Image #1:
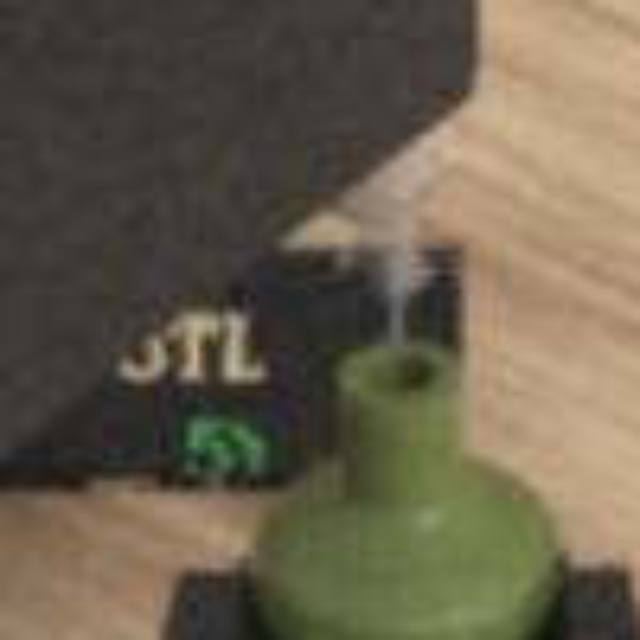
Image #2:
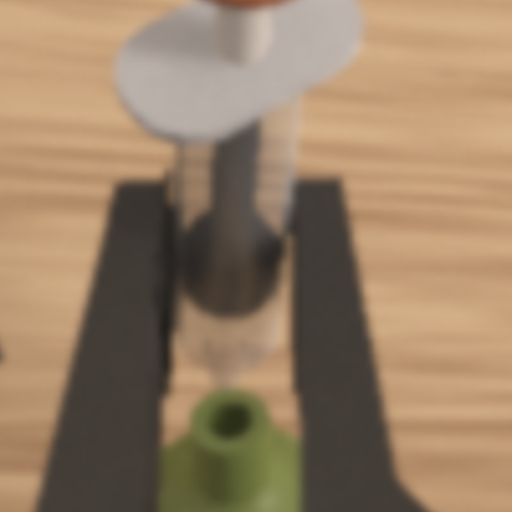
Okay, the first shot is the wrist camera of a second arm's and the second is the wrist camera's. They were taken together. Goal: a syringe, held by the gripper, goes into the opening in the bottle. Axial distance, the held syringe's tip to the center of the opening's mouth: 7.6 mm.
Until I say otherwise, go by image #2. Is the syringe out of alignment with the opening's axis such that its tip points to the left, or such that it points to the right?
left

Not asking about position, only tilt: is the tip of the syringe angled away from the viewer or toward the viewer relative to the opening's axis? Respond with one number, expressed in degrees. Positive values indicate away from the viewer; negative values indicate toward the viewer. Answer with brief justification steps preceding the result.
Tip at x=224, y=375
50 mm back along its center line: x=236, y=131
If it were straight, that would be at x=206, y=28
The difference has a component of 90.1 px toward the viewer
At about 6.93 px/mm, that's 90.1 / 6.93 = 13.0 mm
Its back end leans asin(13.0 / 50) = 15° that way, so its tip points away from the viewer
Answer: 15
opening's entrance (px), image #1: x=400, y=373
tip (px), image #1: x=395, y=283
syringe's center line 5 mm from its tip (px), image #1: x=385, y=233
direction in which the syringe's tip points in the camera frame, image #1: [0.10, 0.67, 0.74]
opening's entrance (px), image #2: x=229, y=419
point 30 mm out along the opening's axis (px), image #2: x=220, y=235
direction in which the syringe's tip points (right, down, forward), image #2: [-0.08, 0.59, 0.80]
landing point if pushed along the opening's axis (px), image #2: x=226, y=418
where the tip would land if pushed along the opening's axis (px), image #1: x=398, y=371
